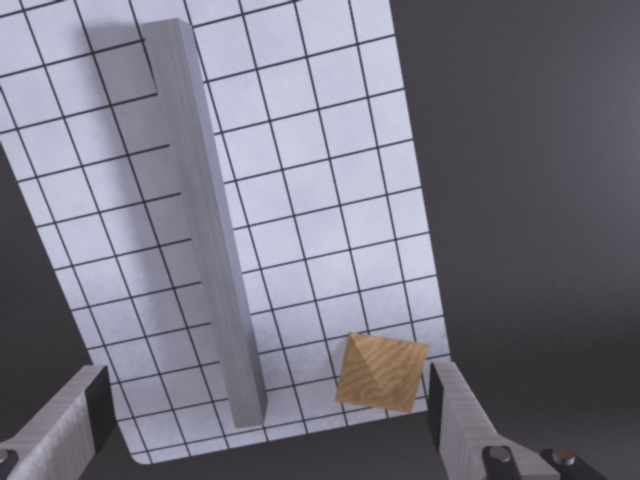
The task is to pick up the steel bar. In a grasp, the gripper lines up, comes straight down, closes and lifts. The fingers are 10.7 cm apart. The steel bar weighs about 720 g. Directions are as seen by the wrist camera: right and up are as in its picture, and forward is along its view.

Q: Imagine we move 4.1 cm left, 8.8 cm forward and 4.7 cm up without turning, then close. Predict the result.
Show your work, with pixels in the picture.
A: Open fingertips: [109, 251] and [312, 249]
Their height above the table: 2.6 cm
Way in: clear.
Between the pads: nothing. They close 0.2 cm short of it.
Answer: The fingers miss it, and close on air.

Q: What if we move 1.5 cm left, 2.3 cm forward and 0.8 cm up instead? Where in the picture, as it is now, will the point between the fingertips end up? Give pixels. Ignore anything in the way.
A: [237, 353]

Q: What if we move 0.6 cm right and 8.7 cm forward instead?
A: [299, 339]

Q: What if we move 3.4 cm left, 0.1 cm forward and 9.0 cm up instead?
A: [169, 129]

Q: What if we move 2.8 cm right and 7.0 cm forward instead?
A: [343, 346]
